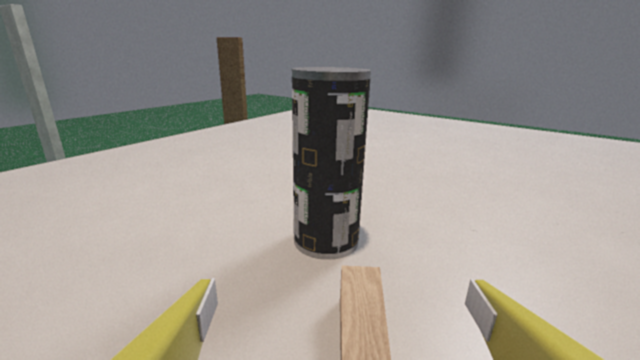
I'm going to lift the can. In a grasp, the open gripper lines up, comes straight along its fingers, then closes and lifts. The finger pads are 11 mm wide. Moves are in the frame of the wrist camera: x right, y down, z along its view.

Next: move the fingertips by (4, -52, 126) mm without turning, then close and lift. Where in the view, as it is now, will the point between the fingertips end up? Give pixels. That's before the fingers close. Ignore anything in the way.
(336, 163)

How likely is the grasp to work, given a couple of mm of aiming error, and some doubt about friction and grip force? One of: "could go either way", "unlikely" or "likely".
likely
